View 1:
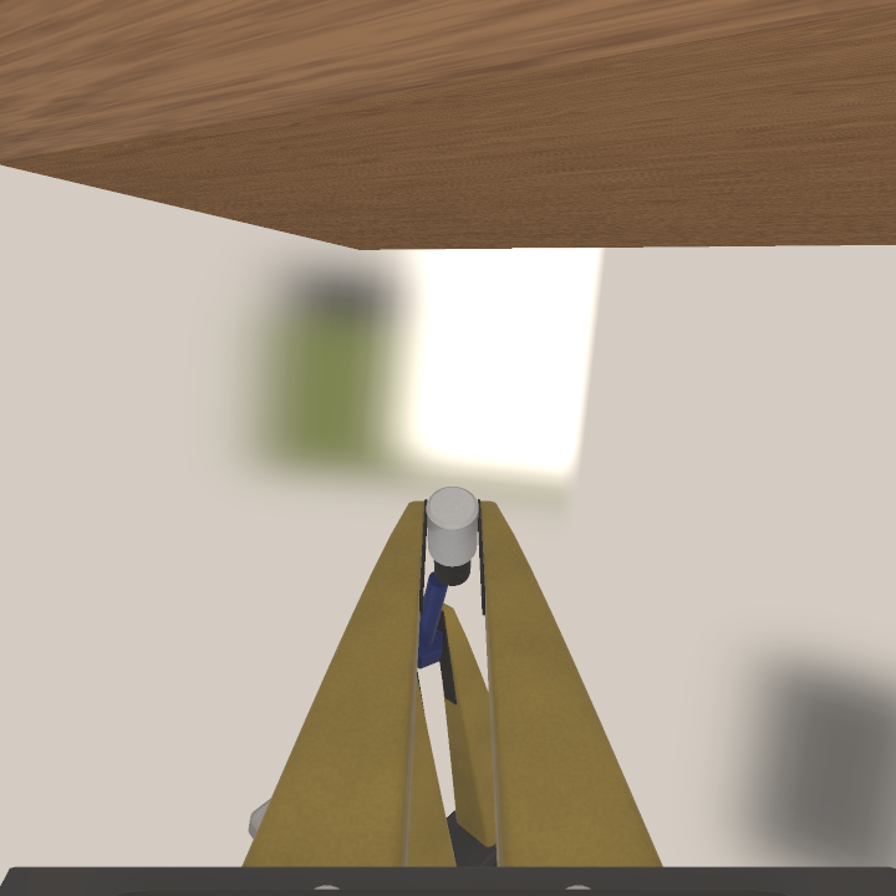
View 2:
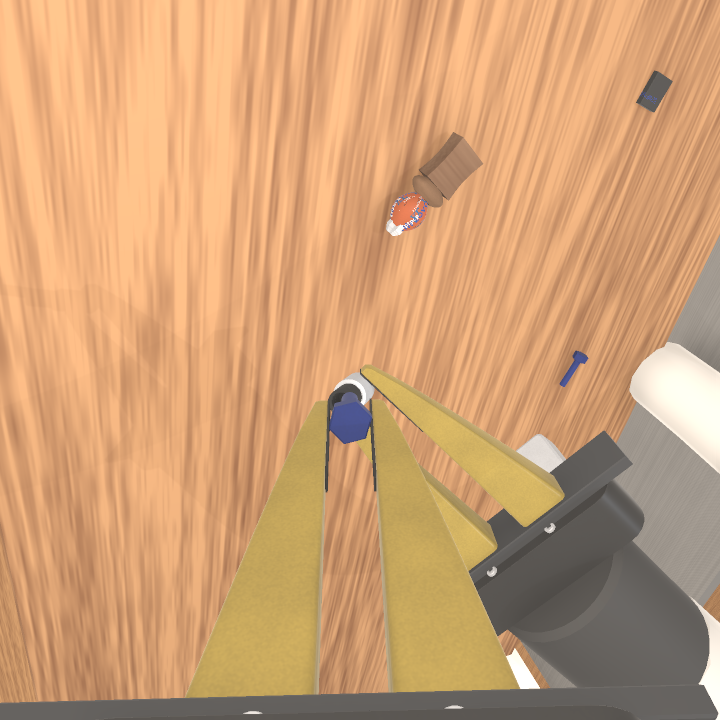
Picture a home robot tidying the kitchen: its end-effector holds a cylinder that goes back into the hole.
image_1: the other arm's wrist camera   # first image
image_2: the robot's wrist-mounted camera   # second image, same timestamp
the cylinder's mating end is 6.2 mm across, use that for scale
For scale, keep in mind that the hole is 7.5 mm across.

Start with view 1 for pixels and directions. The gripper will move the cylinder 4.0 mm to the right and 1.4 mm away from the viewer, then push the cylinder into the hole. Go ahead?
No. Swing the cylinder's back end 10° to the right and 9° away from the viewer, pivoting on its tip. Then make that move, and guide it straight in.
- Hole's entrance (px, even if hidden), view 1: (452, 570)
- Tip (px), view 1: (439, 579)
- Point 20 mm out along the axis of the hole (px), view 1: (452, 603)
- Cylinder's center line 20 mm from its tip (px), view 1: (428, 619)
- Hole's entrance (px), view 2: (341, 402)
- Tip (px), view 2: (349, 400)
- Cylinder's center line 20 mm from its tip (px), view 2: (350, 411)
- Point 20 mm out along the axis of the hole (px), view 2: (327, 414)
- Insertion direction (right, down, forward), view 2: [0.20, -0.14, 0.97]
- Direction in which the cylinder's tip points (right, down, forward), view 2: [-0.03, -0.13, 0.99]
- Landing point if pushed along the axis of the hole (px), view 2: (351, 399)
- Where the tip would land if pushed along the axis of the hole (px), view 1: (438, 575)
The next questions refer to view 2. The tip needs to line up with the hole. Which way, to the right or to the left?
Left
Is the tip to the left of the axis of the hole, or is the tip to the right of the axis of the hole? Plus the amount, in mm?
3.9 mm right
